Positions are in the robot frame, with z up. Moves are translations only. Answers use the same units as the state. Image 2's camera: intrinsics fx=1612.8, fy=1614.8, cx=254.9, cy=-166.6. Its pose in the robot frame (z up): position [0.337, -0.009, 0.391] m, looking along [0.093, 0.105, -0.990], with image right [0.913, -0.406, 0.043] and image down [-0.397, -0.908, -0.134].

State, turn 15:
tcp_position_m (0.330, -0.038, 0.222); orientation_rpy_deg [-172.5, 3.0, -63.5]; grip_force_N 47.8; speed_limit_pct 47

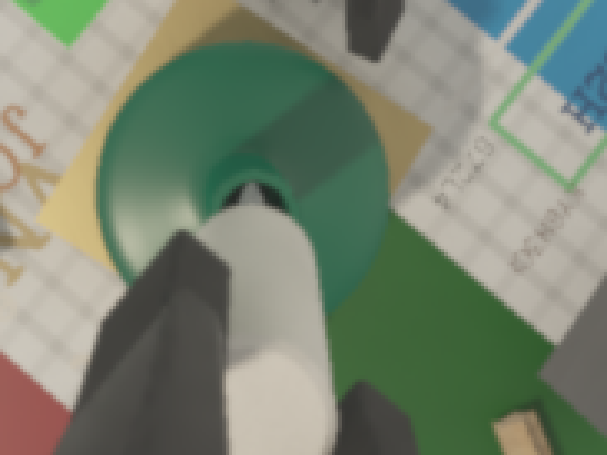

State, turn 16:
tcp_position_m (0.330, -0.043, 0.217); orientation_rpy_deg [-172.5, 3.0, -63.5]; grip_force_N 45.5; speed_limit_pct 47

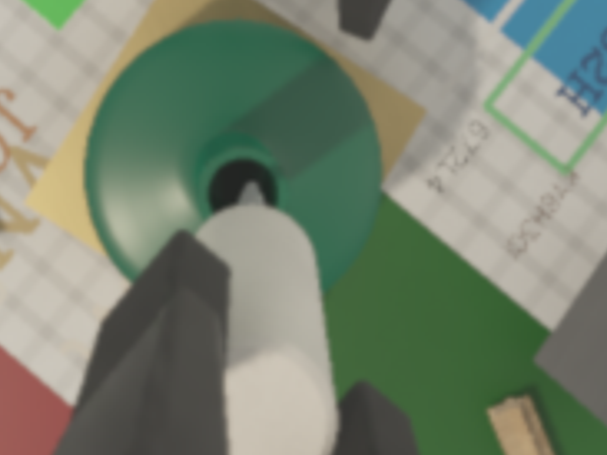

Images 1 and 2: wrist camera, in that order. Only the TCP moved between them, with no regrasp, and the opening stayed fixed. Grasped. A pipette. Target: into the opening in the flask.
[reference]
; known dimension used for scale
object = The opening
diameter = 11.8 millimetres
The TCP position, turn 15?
(0.330, -0.038, 0.222)
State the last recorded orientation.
[-172.5, 3.0, -63.5]
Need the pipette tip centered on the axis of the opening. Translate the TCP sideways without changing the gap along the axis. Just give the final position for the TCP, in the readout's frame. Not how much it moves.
(0.328, -0.044, 0.217)
